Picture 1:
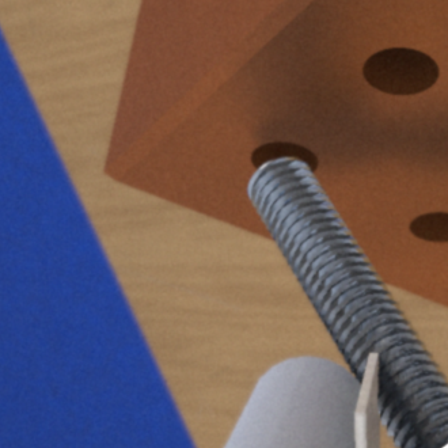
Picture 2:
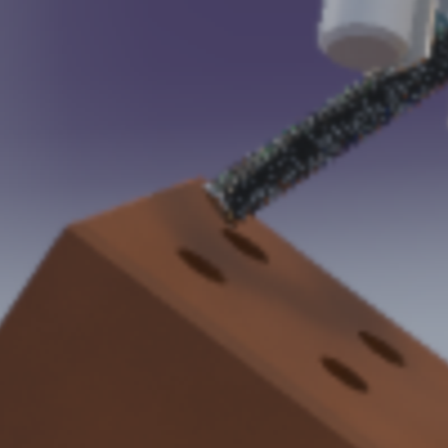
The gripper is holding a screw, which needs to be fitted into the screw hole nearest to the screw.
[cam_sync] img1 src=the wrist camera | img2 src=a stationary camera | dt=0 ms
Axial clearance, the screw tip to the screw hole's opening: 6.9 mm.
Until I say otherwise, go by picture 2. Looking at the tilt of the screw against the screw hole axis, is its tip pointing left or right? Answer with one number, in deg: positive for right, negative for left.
-21

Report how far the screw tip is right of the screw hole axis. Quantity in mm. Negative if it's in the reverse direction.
-2.8

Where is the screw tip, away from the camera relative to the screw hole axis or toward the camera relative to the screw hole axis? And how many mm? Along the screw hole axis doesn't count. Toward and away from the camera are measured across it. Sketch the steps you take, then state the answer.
Picture 2: tip at [218, 207], screw hole at [201, 265]
Picture 1: tip at [277, 180], screw hole at [284, 160]
Let g be the gap along the axis, d the offset away from picture 2's camera, and s the offset to the right in picture 2
s ≈ -2.8 mm
In picture 2 it looks 8.2 mm out along the axis: 0.96 g + 0.26 d = 8.2
In picture 1 it looks 2.3 mm out along the axis: 0.84 g - 0.51 d + 0.19 s = 2.3
Solving: g = 6.9 mm, d = 5.9 mm
Answer: away, 5.9 mm

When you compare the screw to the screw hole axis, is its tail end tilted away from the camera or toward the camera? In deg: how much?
away, 24 degrees
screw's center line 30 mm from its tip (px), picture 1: [398, 375]
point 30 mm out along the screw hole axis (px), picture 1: [259, 387]
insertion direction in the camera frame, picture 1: [0.03, -0.84, 0.55]
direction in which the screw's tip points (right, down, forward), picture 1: [-0.48, -0.64, 0.60]
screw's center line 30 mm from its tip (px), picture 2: [389, 91]
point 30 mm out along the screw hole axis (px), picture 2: [320, 94]
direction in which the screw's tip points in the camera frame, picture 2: [-0.82, 0.56, -0.11]
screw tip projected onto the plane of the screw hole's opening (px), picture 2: [191, 246]
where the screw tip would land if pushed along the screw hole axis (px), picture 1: [283, 131]
